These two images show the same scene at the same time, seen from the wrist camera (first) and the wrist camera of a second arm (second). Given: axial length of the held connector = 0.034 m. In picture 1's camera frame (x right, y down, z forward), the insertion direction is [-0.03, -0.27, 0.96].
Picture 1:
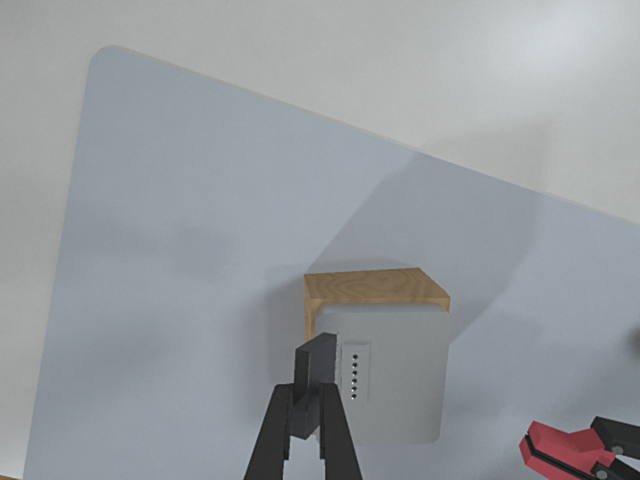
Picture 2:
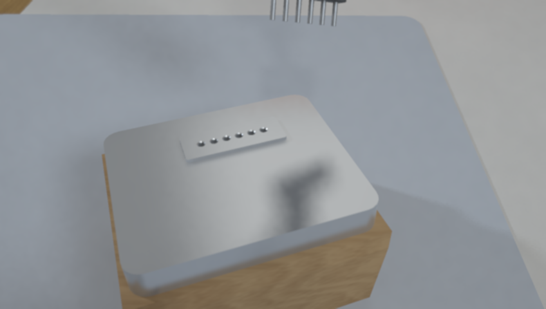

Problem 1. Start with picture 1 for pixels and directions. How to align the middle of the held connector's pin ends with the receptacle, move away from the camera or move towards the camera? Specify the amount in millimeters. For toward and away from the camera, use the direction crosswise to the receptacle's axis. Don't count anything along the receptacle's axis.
away, 35.4 mm
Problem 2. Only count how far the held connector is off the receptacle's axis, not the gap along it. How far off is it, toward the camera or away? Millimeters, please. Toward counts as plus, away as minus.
+35.4 mm
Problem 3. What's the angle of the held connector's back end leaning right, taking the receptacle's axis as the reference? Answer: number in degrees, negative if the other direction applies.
-23
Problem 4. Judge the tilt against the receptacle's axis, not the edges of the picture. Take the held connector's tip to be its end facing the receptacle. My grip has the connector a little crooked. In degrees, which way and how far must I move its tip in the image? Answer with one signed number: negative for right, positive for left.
23°
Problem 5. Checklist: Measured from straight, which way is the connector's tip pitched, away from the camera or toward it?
The tip is pitched 19° away from the camera.
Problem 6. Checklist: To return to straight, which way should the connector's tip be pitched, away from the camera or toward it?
The tip should be pitched 19° toward the camera.
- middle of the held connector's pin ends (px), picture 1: (336, 363)
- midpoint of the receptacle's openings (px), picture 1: (354, 377)
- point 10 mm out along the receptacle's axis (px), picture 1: (356, 389)
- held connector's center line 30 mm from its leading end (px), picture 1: (305, 390)
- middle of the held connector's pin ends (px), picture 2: (303, 23)
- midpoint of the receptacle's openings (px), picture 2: (232, 136)
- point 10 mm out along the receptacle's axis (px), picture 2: (231, 116)
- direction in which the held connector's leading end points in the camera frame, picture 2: [-0.07, 0.98, 0.19]
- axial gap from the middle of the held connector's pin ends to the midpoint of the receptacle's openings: 36.3 mm
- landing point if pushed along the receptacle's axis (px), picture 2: (301, 102)
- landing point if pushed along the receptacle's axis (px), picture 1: (333, 322)
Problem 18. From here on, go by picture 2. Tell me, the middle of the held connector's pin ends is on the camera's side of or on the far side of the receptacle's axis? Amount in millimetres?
far side, 22.5 mm
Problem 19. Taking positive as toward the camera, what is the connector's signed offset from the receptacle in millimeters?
-22.5 mm
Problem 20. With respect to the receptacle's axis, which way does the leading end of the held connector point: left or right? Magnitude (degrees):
left, 5°
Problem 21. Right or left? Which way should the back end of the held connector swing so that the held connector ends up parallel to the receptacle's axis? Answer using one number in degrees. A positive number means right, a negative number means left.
-5
